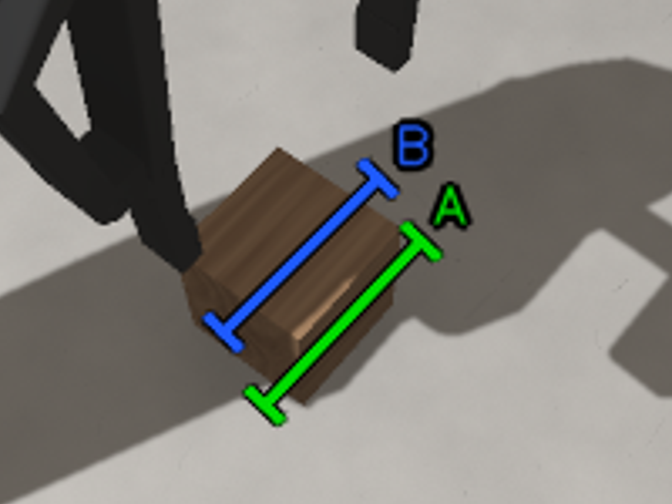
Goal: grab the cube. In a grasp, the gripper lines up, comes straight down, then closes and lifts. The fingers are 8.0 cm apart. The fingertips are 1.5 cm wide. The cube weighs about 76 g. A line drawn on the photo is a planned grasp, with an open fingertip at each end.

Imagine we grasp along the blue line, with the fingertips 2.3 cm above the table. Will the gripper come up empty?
No.
